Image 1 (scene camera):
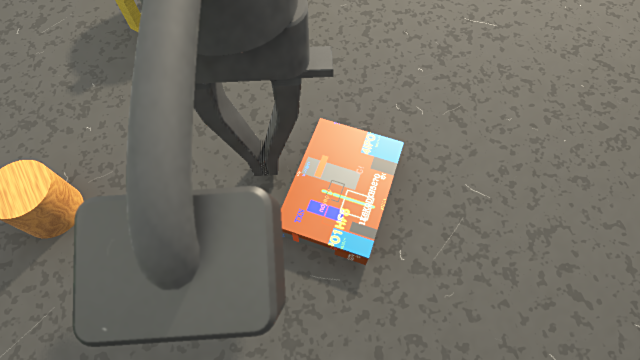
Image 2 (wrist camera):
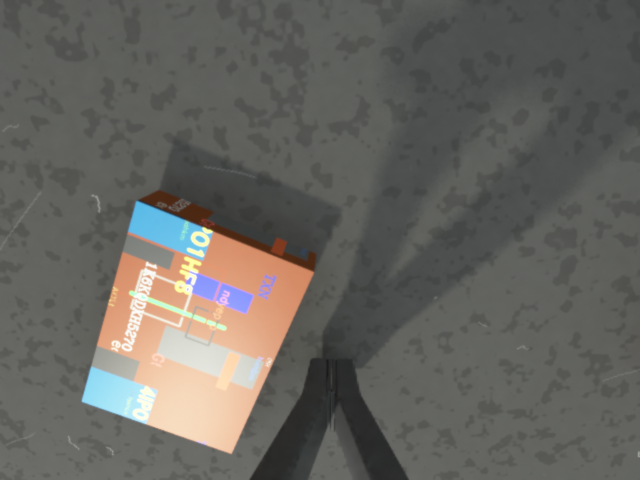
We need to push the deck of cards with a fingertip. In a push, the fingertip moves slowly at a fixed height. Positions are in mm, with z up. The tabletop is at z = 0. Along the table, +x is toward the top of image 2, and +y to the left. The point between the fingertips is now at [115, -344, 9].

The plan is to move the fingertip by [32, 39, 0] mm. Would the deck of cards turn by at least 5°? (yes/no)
yes

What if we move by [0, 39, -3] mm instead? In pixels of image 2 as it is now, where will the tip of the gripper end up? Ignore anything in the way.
[242, 371]

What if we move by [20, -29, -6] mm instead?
[399, 330]

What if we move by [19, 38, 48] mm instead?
[208, 423]

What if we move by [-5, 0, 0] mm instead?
[331, 386]

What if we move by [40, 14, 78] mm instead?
[265, 454]
